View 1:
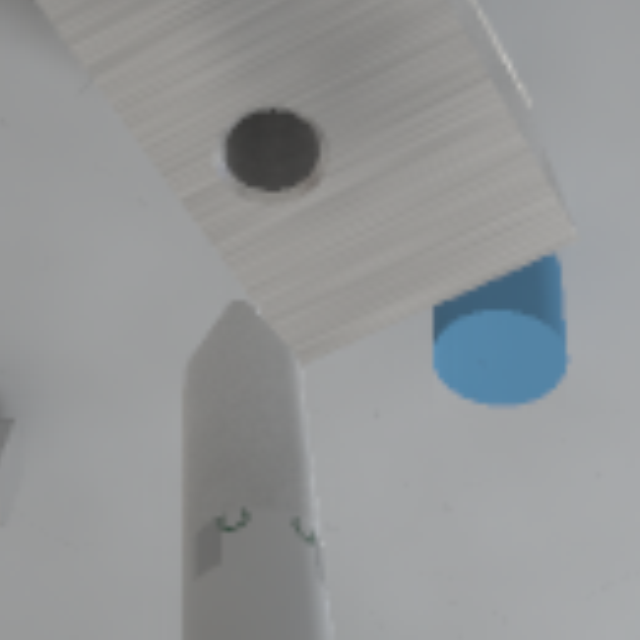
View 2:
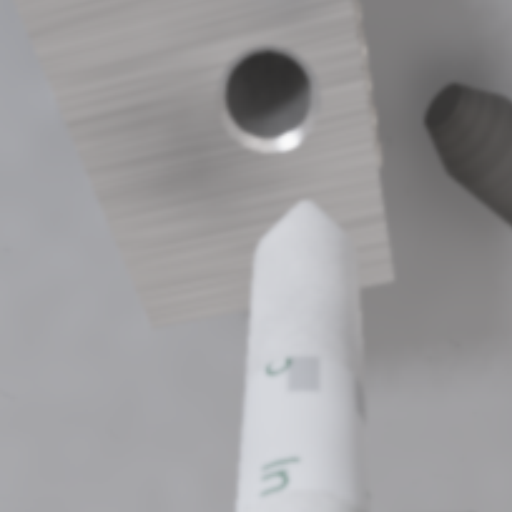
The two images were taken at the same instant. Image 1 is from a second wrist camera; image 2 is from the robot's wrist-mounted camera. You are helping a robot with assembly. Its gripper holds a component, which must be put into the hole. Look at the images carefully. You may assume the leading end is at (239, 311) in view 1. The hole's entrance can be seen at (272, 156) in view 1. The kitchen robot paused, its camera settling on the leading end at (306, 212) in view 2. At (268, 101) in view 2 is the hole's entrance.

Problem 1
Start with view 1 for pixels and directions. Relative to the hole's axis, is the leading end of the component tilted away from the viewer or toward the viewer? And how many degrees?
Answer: 1° away
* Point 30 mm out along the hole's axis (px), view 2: (269, 192)
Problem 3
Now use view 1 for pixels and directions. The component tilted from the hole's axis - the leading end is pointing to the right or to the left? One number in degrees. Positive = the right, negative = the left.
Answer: -2
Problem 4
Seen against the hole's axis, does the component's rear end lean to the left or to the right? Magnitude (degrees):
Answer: 2° right
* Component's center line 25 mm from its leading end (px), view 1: (246, 440)
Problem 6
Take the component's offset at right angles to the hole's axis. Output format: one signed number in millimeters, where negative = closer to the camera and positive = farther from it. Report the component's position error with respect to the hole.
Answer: 2.1
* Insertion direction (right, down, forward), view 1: [-0.04, -0.46, 0.89]
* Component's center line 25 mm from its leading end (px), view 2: (305, 312)
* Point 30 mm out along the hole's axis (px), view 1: (276, 268)
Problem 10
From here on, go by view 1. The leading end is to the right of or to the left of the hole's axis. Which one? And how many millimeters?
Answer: 5.4 mm left
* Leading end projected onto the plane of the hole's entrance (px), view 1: (239, 167)
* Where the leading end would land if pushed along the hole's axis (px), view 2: (300, 97)
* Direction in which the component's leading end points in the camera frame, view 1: [-0.07, -0.45, 0.89]
